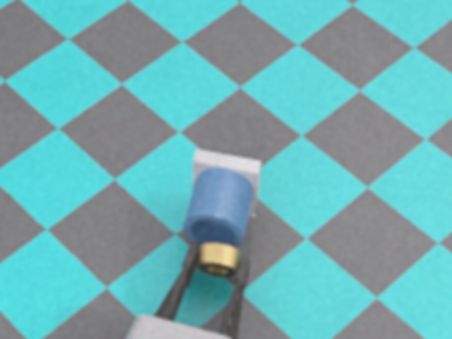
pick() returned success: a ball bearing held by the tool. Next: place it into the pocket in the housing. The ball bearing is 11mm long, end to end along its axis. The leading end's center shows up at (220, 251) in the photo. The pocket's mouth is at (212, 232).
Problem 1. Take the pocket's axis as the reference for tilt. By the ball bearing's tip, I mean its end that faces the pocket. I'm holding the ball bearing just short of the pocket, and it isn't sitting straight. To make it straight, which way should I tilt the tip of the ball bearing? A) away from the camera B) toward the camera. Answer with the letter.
A
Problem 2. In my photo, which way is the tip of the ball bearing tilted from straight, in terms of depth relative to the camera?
Toward the camera
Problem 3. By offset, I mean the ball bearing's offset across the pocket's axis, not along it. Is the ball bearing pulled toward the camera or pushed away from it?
pushed
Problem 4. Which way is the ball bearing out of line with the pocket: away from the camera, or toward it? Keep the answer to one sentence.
It is out of line away from the camera.
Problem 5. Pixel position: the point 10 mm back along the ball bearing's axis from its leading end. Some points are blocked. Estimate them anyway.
(217, 269)
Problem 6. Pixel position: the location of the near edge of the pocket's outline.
(215, 220)
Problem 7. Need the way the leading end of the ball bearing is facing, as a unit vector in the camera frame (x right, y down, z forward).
[0.19, -0.89, 0.42]
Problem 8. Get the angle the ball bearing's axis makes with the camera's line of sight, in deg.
71°
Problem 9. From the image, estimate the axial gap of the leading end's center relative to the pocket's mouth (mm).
6.0 mm
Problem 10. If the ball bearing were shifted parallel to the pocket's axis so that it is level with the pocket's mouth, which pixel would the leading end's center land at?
(222, 242)
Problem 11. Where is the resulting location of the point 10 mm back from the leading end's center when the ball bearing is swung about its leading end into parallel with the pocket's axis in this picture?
(216, 267)
